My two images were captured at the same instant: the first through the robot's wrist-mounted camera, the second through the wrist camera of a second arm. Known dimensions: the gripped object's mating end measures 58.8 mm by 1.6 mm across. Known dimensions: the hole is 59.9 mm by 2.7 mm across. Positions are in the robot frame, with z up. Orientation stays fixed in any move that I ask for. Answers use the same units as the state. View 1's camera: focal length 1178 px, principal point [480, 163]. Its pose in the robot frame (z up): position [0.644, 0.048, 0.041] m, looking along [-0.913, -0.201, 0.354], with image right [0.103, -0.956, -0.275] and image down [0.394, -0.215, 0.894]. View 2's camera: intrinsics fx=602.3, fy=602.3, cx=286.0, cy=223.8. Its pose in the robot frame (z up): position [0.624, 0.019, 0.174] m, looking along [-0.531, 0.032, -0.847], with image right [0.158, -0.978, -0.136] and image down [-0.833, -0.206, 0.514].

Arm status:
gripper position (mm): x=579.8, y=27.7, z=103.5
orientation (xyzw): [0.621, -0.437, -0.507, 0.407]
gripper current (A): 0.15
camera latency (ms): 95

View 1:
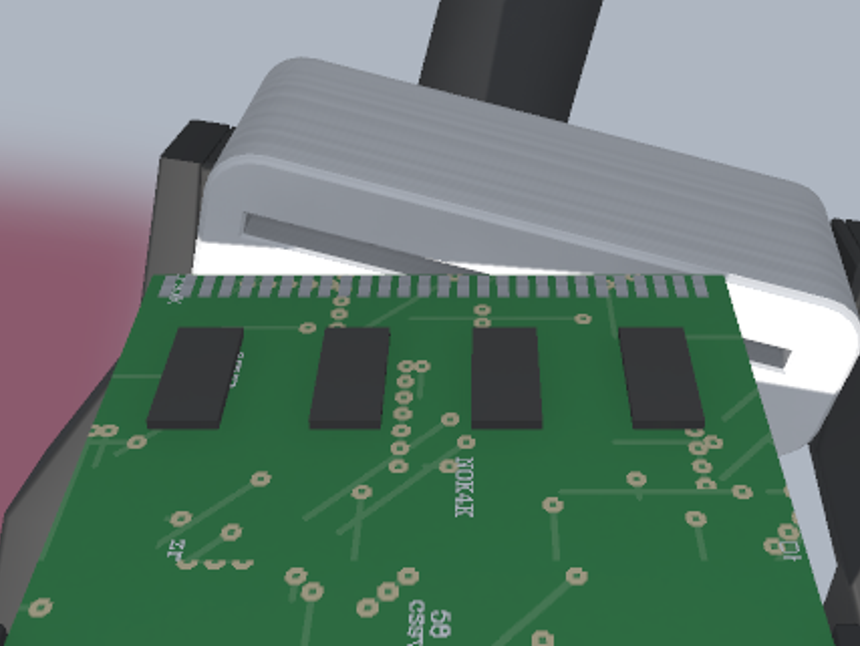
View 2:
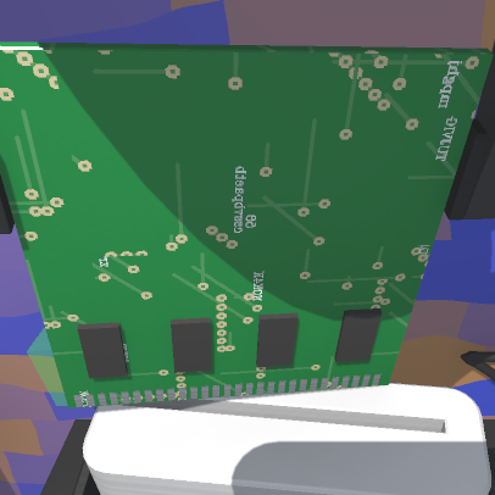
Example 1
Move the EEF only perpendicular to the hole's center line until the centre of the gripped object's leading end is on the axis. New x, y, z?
x=581.0, y=19.0, z=104.5
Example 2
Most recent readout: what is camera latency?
95 ms
